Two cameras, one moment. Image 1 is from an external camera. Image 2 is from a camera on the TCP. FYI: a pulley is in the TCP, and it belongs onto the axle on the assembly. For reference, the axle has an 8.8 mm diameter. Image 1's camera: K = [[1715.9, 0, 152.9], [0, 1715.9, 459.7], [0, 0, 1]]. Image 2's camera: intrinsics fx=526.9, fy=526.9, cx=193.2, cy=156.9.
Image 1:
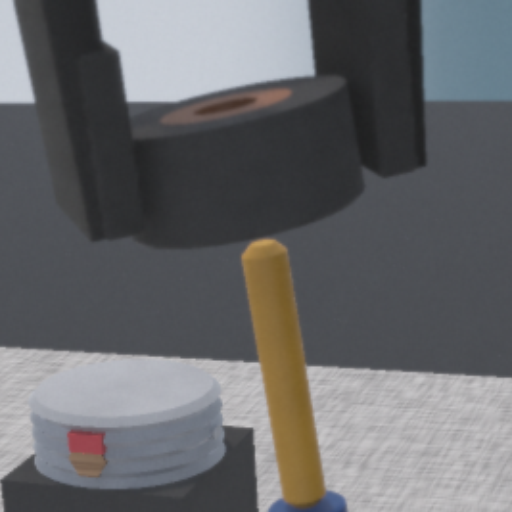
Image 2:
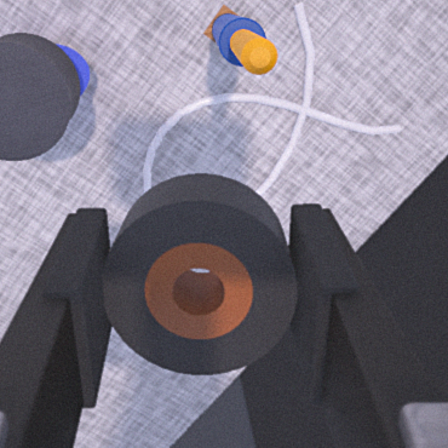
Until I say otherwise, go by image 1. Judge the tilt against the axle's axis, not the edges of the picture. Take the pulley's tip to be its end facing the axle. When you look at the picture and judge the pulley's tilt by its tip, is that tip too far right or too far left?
The tip is too far right.
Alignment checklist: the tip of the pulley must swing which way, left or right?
left
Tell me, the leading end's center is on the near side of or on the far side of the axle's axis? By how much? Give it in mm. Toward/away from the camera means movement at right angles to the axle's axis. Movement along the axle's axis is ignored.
45.1 mm to the near side
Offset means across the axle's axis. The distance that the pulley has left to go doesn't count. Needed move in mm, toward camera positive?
-45.1 mm
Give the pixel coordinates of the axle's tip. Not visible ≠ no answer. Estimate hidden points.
[262, 243]
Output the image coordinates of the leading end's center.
[247, 214]
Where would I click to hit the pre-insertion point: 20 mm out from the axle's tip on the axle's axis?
[245, 139]
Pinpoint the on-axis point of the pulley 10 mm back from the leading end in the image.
[235, 154]
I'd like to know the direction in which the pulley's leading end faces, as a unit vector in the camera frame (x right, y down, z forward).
[0.22, 0.92, 0.33]
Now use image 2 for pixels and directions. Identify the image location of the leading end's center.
[201, 252]
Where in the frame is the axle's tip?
[260, 57]
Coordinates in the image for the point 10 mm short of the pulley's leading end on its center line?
[200, 273]
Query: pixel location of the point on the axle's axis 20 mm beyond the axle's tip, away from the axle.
[271, 66]
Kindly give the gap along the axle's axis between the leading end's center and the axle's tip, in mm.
15.1
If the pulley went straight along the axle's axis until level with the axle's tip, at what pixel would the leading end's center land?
[201, 226]
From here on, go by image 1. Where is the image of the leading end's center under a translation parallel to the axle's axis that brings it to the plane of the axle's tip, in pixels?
[262, 303]
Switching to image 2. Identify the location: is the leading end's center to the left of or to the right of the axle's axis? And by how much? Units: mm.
22.6 mm left
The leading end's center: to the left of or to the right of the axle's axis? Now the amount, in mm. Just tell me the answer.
22.6 mm left
